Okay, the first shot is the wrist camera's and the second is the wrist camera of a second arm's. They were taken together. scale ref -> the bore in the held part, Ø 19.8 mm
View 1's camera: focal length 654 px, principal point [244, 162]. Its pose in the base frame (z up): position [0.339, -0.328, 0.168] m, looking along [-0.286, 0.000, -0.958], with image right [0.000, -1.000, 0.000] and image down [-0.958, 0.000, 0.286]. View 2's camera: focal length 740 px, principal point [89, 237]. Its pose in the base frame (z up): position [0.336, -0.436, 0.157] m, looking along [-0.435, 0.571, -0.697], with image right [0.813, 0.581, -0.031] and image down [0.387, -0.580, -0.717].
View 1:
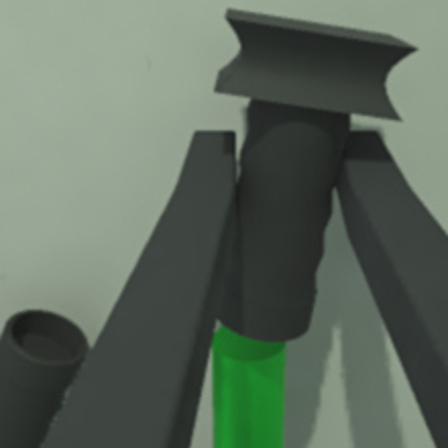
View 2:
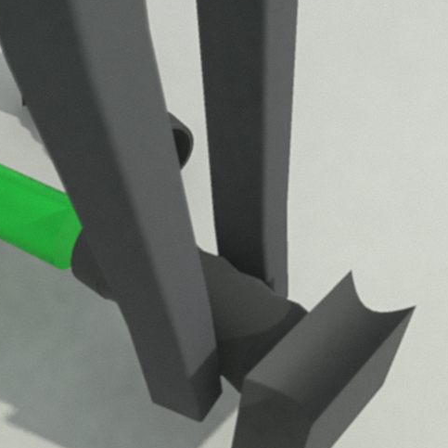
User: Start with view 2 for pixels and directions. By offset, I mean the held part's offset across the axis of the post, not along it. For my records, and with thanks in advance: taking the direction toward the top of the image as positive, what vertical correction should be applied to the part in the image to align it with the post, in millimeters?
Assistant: -2.3 mm
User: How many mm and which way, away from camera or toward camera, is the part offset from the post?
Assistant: 7.5 mm toward the camera.
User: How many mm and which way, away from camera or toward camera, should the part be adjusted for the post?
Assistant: 7.5 mm away from the camera.
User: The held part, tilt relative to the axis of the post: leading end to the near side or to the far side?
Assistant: Far side
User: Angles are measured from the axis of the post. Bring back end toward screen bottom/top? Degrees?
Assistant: Toward screen top, 6.8°
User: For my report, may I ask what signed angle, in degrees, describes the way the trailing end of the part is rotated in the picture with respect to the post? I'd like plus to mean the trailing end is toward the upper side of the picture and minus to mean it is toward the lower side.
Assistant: -6.8°
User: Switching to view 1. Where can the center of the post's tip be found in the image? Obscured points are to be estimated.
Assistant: [248, 339]
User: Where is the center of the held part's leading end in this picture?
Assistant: [261, 315]
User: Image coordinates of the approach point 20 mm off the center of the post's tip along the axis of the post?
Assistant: [248, 266]
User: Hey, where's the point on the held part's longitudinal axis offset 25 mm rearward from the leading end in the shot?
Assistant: [280, 216]
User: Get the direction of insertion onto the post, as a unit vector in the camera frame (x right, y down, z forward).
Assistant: [0.00, 0.96, 0.29]
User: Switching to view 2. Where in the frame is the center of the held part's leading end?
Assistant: [103, 240]
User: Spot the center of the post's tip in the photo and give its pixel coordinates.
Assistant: [75, 237]
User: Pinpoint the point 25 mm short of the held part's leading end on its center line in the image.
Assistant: [184, 292]
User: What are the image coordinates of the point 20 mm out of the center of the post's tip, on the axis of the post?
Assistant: [141, 268]
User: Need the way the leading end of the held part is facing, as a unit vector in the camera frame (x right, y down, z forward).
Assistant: [-0.71, -0.47, 0.52]
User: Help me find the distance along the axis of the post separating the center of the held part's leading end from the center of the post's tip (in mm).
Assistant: 11.0
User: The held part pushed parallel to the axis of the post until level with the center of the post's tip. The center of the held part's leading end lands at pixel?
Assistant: [67, 222]
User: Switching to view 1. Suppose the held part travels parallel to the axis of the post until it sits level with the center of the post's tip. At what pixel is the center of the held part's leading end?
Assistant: [261, 356]
